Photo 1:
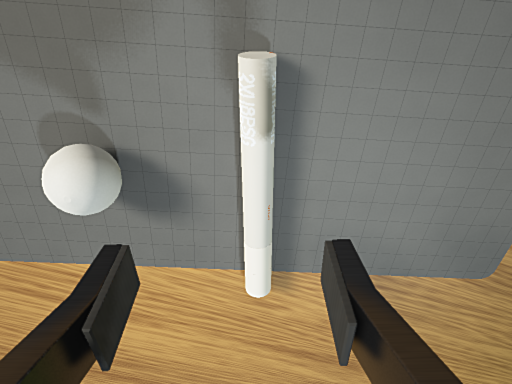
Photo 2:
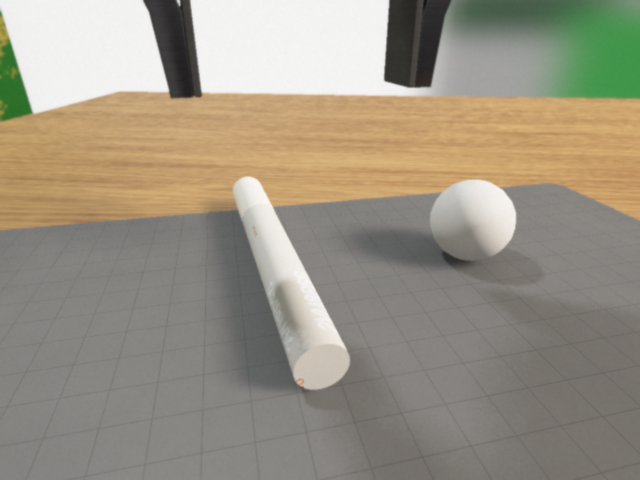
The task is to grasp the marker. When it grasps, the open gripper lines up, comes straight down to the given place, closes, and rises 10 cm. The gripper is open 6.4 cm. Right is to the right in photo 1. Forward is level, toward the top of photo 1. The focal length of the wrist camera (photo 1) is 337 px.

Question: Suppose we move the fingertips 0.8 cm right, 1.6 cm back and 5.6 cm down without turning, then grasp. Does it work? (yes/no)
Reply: no

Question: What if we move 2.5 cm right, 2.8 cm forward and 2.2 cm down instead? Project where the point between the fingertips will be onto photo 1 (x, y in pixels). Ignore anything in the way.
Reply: [299, 159]

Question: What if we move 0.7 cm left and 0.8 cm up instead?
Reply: [206, 280]
